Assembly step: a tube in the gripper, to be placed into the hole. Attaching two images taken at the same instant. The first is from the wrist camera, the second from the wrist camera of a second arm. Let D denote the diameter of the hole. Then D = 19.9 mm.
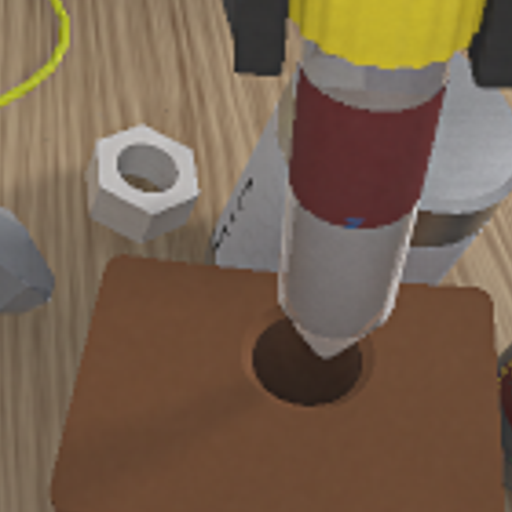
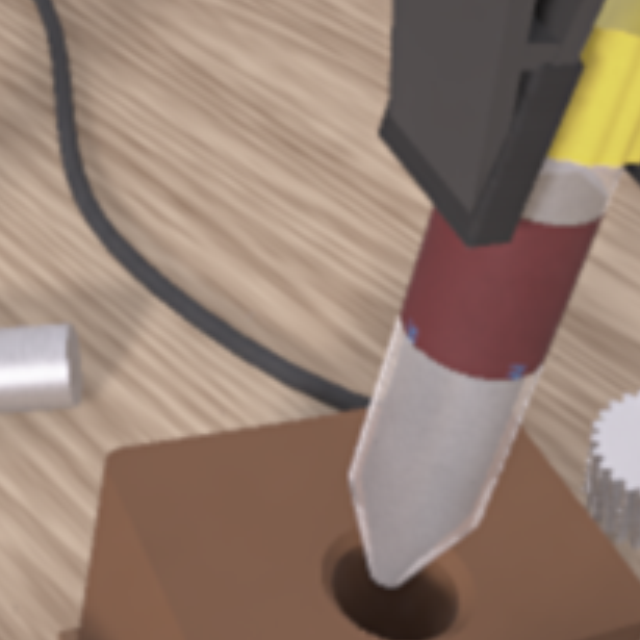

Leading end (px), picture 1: x=326, y=346
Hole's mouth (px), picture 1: x=308, y=353
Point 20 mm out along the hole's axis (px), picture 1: x=318, y=290
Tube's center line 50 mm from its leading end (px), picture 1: x=359, y=157
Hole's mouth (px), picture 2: x=399, y=581
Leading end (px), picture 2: x=387, y=573
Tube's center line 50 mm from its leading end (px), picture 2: x=483, y=305
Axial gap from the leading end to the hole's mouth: 2.9 mm
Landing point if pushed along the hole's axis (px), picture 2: x=382, y=586
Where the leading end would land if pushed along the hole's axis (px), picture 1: x=324, y=354
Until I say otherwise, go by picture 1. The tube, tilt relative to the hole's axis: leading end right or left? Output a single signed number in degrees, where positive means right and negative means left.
0
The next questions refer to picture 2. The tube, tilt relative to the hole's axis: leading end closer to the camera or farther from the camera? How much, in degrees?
0°
